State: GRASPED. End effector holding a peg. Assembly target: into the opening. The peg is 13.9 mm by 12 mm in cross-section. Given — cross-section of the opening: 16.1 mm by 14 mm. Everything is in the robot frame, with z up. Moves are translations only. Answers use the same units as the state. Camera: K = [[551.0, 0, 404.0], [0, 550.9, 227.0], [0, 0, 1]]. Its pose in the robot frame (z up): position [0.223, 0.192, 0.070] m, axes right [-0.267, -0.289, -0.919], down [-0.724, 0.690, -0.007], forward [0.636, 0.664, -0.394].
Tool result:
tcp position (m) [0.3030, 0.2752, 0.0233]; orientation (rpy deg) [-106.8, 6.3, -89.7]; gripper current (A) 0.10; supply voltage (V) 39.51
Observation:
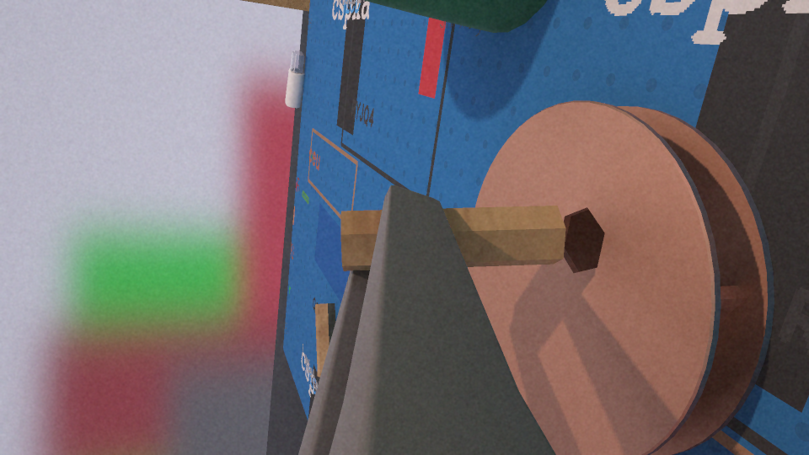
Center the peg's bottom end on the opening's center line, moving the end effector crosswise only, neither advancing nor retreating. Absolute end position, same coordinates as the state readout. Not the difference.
[0.3027, 0.2768, 0.0233]
